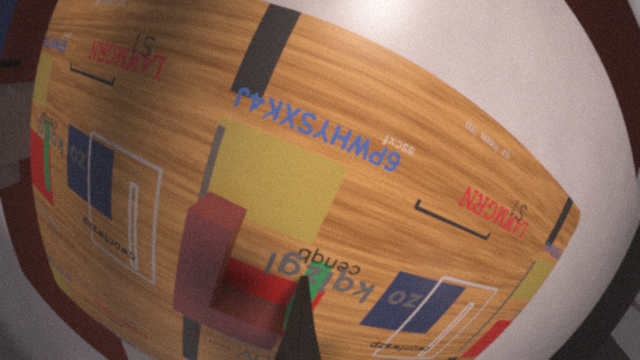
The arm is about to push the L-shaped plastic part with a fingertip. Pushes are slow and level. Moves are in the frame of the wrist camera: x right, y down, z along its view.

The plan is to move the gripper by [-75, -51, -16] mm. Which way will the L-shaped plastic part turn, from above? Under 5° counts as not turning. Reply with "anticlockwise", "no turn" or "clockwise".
anticlockwise

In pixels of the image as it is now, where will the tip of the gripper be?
[186, 203]

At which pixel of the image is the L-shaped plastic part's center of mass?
[219, 286]

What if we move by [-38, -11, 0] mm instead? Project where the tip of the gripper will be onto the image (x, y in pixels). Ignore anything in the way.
[249, 260]
